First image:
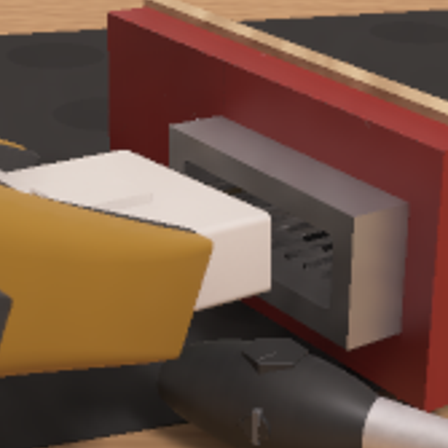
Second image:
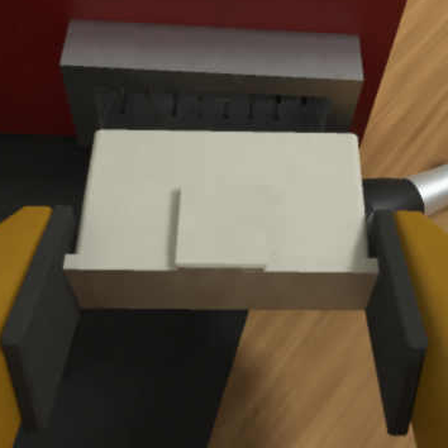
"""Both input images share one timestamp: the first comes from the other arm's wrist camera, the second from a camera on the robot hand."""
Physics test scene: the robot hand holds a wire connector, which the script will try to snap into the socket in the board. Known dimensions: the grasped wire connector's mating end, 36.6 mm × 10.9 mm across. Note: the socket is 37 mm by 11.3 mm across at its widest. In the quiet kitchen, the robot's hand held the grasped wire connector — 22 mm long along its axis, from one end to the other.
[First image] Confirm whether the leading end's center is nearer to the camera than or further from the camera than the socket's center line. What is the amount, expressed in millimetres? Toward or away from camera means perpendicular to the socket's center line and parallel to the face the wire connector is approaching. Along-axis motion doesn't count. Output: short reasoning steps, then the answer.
The first image: leading end at (194, 216), socket at (252, 231)
The second image: leading end at (227, 153), socket at (212, 114)
Let g be the gap along the axis, d the offset away from the first image's camera, and s the offset downward in the first image
s ≈ -4.1 mm
In the first image it looks 7.3 mm out along the axis: 0.84 g + 0.55 d + 0.01 s = 7.3
In the second image it looks 2.4 mm across the axis (right is positive): -0.89 d + 0.46 s = 2.4
Solving: g = 11.9 mm, d = -4.8 mm
Answer: Nearer, 4.8 mm
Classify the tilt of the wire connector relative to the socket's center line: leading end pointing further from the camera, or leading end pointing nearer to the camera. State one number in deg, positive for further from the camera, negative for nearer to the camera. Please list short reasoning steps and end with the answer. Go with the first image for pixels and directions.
If it were straight, the wire connector would be seen about 59° from end-on
It's seen about 59° from end-on
Its back end leans 59 - 59 = 0°
Answer: 0
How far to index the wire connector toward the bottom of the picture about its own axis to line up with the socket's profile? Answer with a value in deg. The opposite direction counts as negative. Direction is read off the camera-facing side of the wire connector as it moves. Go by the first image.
3
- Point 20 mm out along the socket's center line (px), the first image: (134, 260)
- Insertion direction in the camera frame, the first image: [0.77, -0.20, 0.60]
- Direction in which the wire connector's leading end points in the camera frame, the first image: [0.77, -0.20, 0.60]
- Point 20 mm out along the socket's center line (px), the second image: (207, 221)
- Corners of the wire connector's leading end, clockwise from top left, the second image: (94, 128), (358, 132), (348, 176), (106, 173)
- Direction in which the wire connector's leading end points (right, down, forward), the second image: [0.00, -0.83, 0.56]
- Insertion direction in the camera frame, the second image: [0.00, -0.83, 0.56]
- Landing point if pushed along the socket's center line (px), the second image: (229, 91)
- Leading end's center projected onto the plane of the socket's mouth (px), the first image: (263, 199)
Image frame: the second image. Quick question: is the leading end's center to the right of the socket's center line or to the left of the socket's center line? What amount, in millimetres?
Right, 2.5 mm
